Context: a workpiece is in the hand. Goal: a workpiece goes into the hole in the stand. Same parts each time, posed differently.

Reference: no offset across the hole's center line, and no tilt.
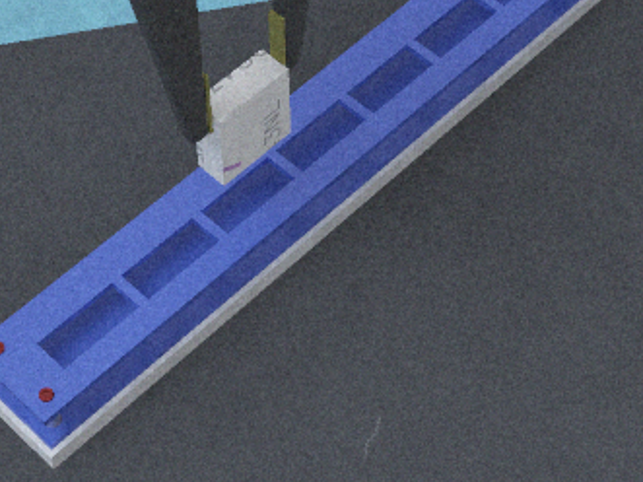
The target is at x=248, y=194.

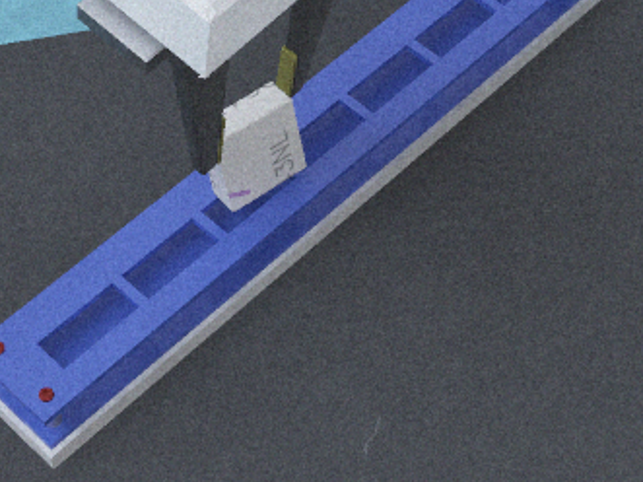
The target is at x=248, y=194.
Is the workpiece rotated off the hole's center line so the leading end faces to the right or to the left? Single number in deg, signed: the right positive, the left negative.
+7
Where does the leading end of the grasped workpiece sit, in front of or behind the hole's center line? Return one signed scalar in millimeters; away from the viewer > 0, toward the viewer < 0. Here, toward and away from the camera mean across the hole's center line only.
+3.5
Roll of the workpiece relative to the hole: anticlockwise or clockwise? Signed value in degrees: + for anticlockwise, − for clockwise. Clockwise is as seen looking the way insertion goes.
-10
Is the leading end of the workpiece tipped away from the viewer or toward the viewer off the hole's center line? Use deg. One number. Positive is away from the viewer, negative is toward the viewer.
-7
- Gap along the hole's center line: 1.5 mm

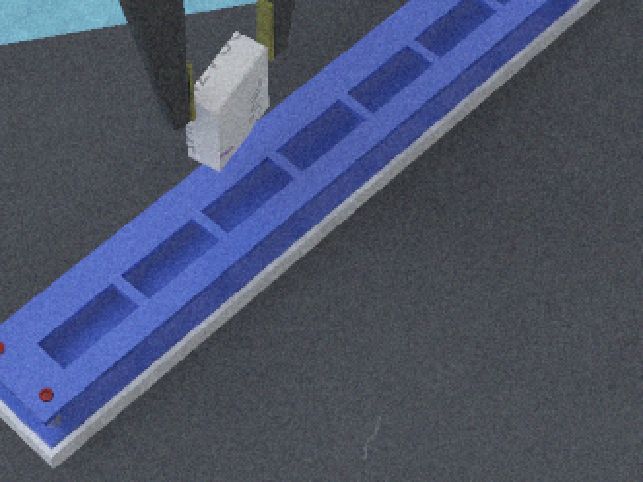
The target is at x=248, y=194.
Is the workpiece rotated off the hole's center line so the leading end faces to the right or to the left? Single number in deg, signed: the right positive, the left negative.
-1
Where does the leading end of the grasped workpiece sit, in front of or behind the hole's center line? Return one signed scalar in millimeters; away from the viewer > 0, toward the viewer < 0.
+4.4
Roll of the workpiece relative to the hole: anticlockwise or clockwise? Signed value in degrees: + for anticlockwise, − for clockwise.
+14
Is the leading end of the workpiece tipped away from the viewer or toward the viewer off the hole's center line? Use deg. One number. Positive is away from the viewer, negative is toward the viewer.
+3
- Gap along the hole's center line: 24.0 mm

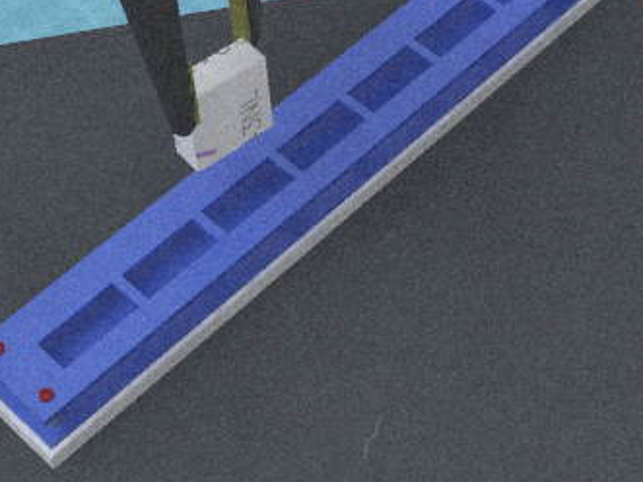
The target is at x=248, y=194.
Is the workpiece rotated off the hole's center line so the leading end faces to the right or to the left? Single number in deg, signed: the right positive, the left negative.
+3
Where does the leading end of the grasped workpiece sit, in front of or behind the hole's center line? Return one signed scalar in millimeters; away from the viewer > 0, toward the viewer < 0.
+2.1
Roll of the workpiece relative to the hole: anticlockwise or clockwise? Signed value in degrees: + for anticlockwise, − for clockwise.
-7
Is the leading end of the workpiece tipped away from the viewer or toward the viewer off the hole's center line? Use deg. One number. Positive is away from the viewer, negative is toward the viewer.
-4
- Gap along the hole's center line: 23.7 mm

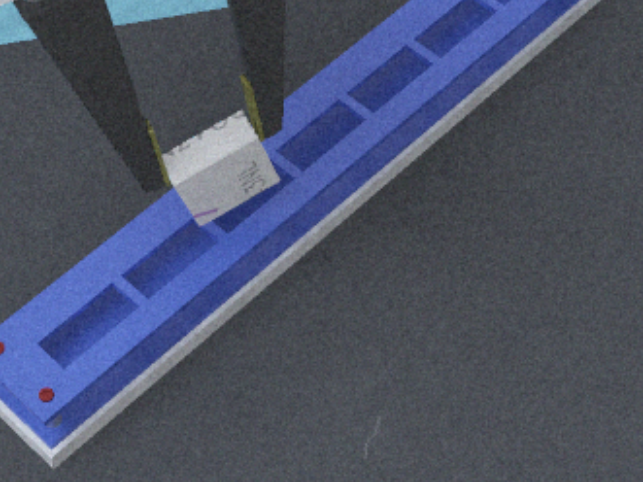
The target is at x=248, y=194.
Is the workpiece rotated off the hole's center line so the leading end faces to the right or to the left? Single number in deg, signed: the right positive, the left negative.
+12
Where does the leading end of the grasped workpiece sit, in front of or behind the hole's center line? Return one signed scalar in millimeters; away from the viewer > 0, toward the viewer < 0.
-5.5
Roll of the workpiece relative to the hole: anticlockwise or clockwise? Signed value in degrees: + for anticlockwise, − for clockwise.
-19
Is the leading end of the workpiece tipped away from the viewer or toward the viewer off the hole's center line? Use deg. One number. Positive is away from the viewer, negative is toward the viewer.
+10
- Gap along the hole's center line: 10.0 mm

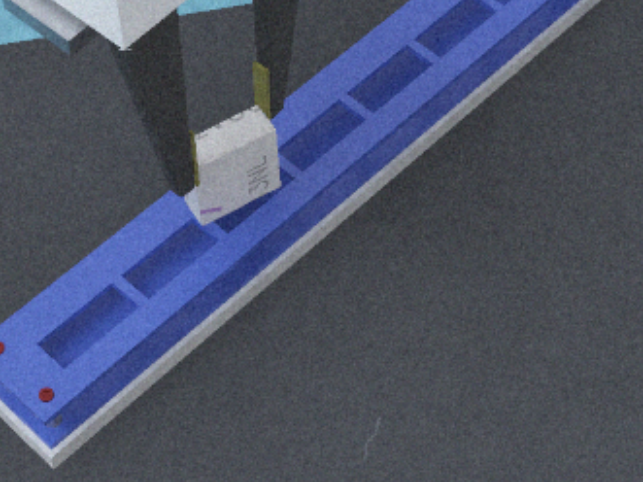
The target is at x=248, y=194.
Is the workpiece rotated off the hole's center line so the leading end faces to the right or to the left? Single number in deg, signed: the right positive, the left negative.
+1
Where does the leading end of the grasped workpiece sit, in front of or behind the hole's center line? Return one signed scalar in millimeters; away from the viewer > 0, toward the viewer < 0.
-0.1
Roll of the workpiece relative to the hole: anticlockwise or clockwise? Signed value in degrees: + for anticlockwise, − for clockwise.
-15
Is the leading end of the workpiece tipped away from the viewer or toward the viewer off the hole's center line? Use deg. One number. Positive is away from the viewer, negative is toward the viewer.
+1
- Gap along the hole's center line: 0.6 mm

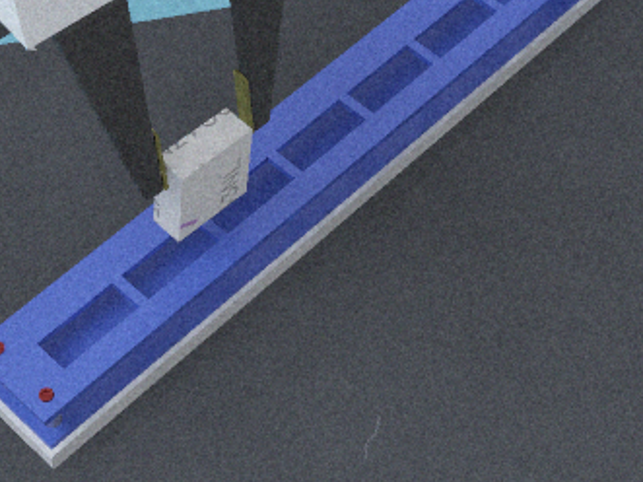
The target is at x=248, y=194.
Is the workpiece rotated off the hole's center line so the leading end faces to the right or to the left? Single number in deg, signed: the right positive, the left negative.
-6
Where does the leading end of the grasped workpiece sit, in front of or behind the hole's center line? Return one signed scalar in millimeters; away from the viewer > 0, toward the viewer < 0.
-11.4
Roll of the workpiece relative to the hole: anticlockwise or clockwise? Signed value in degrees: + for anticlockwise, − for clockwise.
0
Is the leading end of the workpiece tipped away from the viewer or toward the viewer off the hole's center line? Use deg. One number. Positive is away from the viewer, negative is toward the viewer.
-1
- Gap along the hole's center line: 12.0 mm

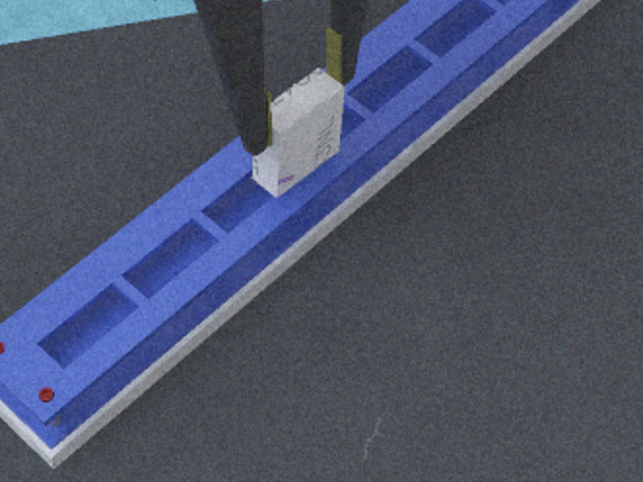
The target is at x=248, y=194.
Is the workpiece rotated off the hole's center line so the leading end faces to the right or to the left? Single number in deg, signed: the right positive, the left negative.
-4
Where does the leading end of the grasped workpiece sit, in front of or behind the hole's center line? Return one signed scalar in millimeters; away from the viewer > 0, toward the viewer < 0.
+8.3
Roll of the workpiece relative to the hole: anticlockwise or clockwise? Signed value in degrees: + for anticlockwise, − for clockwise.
0
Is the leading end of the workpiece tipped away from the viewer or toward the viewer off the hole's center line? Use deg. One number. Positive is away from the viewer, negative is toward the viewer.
-4
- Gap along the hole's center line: 1.7 mm
